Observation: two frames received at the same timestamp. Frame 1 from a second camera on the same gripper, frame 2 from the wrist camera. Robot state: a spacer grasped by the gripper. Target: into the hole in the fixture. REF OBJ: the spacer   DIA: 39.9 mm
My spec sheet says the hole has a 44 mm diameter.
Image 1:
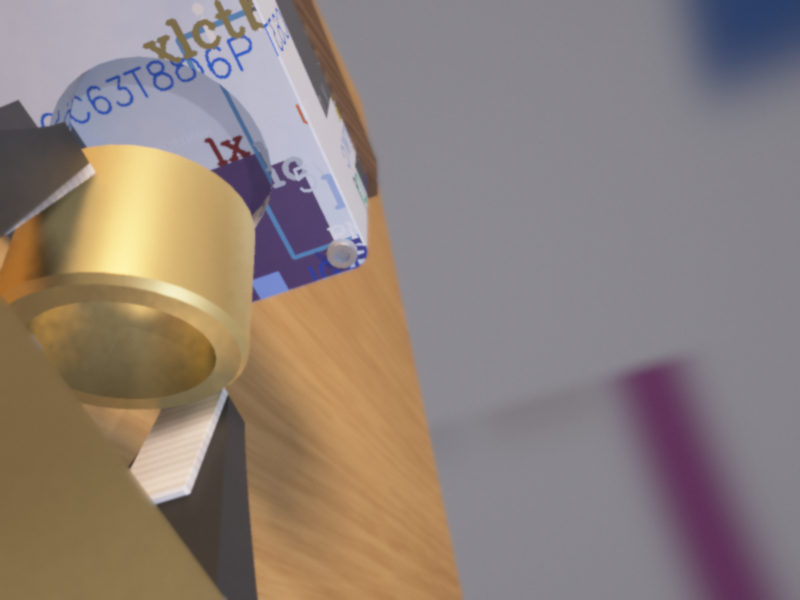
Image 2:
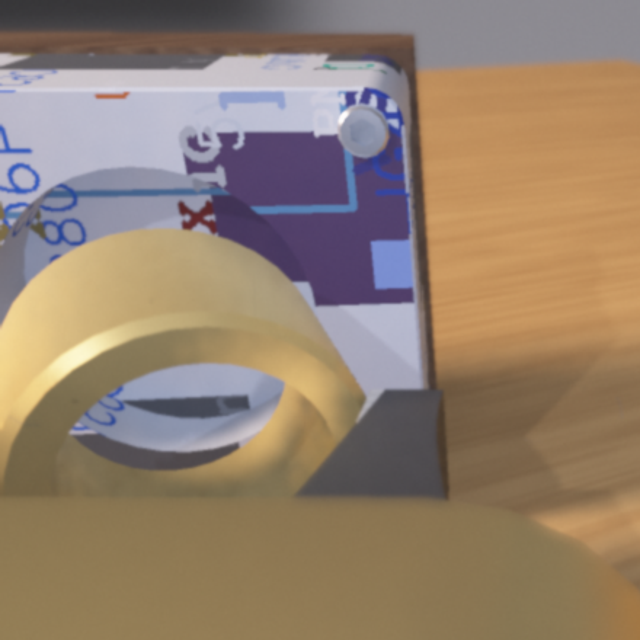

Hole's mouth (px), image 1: (163, 168)
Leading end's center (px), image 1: (146, 228)
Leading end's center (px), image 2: (172, 375)
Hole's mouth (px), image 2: (161, 319)
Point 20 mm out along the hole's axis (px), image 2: (123, 377)
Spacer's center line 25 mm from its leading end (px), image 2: (200, 471)
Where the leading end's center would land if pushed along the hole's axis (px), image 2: (198, 328)
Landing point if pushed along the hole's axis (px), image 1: (169, 191)

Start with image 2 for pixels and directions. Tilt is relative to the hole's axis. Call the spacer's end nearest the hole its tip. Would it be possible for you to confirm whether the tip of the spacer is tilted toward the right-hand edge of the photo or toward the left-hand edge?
It is tilted toward the left-hand edge.

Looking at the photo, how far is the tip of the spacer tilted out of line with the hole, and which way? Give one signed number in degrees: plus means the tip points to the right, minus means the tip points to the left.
-19°

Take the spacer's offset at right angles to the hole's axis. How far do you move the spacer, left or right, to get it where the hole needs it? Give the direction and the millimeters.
5 mm left

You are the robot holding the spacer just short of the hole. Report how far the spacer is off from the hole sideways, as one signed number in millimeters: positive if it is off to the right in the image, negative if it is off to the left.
+5 mm

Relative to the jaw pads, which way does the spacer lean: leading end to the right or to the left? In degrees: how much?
Left, 26 degrees

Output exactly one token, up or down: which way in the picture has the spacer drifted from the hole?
down

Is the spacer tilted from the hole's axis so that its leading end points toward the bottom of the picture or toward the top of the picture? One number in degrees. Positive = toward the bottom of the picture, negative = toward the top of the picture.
-4

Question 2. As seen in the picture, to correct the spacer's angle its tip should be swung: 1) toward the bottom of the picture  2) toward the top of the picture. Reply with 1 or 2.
1

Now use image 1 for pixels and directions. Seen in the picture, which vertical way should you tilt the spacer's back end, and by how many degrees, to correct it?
Up, 19°

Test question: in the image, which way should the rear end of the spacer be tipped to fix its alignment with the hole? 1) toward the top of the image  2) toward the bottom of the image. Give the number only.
1
